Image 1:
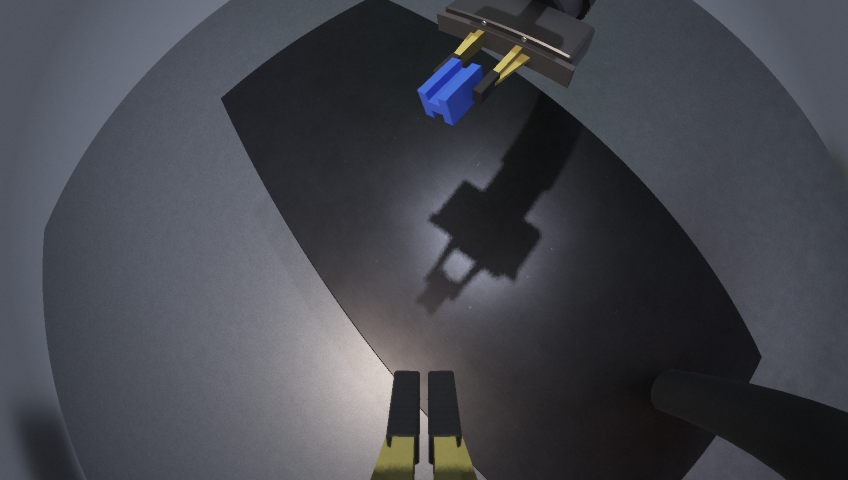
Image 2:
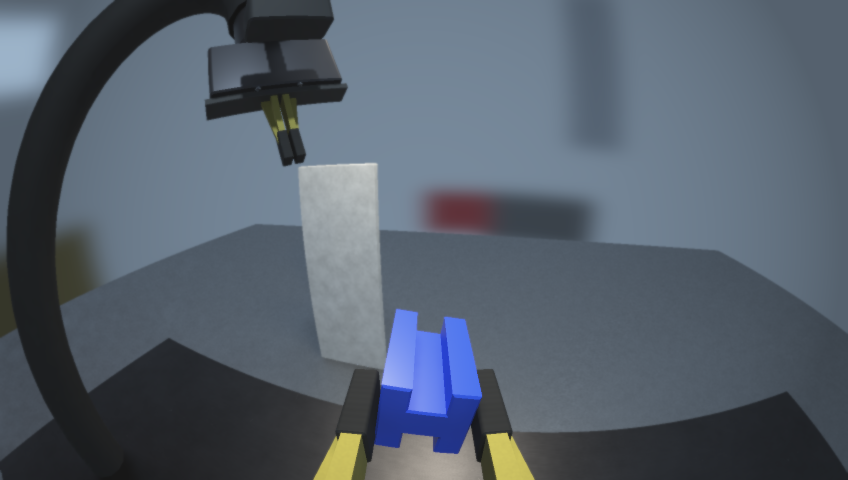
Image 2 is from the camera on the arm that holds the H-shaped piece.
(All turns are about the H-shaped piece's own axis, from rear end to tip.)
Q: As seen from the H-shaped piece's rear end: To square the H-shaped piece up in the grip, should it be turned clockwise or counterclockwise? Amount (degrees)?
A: counterclockwise, 10 degrees

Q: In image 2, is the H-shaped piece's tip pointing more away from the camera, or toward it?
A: away

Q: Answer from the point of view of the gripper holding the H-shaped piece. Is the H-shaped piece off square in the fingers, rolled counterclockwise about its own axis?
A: no

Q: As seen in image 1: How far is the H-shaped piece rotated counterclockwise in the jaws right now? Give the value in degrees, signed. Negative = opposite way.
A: +10
